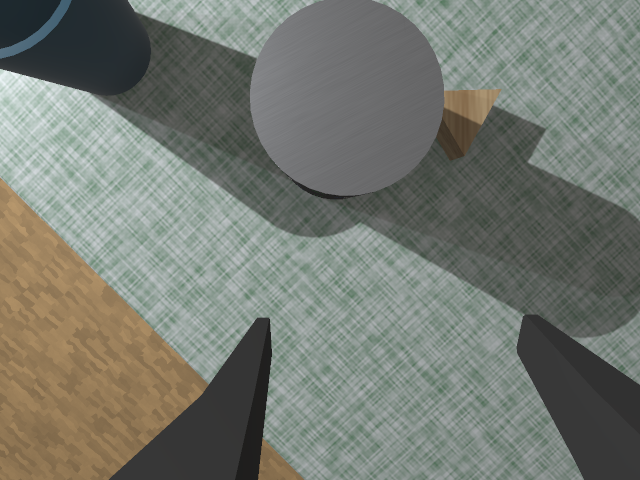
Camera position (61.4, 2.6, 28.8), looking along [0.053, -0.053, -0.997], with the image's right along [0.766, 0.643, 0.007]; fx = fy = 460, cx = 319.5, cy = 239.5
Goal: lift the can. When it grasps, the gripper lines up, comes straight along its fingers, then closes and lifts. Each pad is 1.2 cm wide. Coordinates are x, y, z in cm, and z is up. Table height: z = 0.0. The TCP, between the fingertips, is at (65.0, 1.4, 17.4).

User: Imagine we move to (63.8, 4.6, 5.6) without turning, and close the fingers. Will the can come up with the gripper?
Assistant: No.
